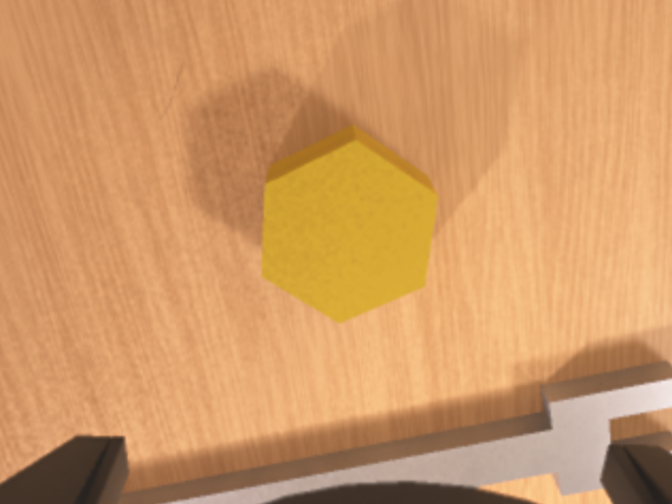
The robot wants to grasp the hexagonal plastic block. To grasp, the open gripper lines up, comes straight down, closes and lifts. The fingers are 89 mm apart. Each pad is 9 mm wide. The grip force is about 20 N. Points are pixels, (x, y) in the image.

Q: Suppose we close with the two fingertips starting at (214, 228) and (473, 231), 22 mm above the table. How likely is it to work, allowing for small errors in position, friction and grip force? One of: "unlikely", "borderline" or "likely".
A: borderline
